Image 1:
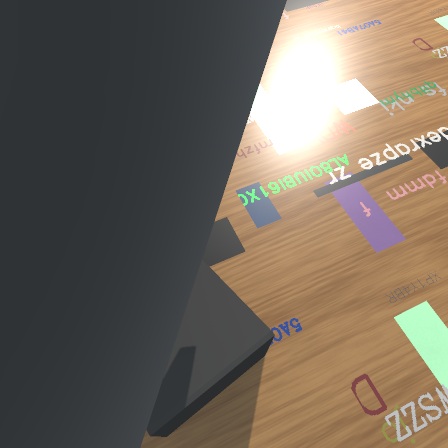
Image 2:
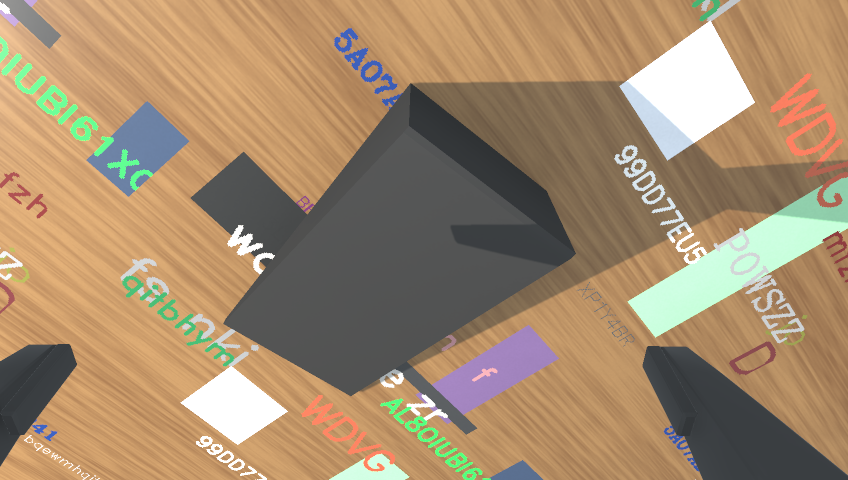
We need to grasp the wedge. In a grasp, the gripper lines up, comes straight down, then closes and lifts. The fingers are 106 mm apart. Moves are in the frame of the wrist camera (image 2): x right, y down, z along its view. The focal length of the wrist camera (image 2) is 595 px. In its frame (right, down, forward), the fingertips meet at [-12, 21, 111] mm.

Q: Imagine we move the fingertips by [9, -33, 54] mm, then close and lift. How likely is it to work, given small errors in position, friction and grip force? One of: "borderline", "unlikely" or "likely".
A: borderline
